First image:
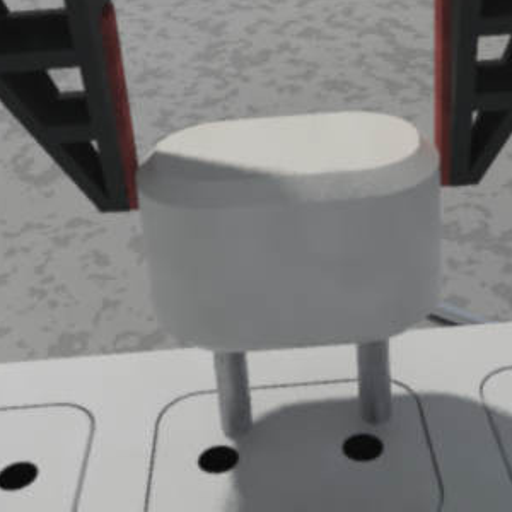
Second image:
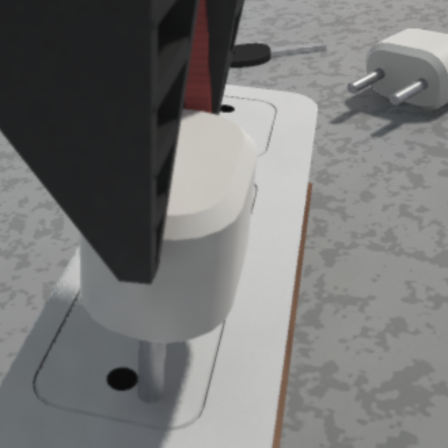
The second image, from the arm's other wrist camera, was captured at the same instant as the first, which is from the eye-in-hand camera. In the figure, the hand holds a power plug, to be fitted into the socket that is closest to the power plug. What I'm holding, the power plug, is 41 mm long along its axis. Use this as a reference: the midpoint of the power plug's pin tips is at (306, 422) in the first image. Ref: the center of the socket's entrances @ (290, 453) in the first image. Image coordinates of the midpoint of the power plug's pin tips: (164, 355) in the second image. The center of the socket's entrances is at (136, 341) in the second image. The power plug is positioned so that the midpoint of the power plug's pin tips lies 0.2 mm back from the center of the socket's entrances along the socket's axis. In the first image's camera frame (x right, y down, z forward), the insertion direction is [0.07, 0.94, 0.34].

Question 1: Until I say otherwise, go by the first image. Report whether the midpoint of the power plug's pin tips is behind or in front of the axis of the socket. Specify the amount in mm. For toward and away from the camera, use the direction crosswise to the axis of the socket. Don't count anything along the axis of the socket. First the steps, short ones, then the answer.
The first image: leading end at (306, 422), socket at (290, 453)
The second image: leading end at (164, 355), socket at (136, 341)
Let g be the gap along the axis, d the offset away from the first image's camera, and s the offset to the right in the first image
s ≈ 2.5 mm
In the first image it looks 3.8 mm out along the axis: 0.77 g + 0.64 d - 0.01 s = 3.8
In the second image it looks 4.9 mm across the axis (right is positive): 0.97 d - 0.25 s = 4.9
Solving: g = 0.2 mm, d = 5.7 mm
=> 5.7 mm behind

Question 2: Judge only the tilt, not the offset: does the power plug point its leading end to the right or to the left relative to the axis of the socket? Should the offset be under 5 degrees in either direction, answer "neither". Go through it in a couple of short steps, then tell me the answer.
Leading end at (306, 422)
30 mm back along its center line: (291, 225)
If it were straight, that would be at (291, 226)
The difference has a component of 0.3 px to the right
At about 7.92 px/mm, that's 0.3 / 7.92 = 0.0 mm
Its rear end leans asin(0.0 / 30) = 0° that way
=> neither

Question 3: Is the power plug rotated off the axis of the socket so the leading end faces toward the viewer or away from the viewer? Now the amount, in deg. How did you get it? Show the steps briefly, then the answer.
If it were straight, the power plug would be seen about 52° from end-on
It's seen about 52° from end-on
Its rear end leans 52 - 52 = 0°
=> 0 degrees
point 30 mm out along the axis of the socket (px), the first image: (273, 250)
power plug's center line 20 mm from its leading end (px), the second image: (168, 265)
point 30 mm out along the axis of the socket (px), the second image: (138, 202)
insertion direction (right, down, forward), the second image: [-0.03, 0.89, 0.46]
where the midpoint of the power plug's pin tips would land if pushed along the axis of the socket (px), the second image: (164, 356)
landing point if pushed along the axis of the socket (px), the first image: (306, 423)
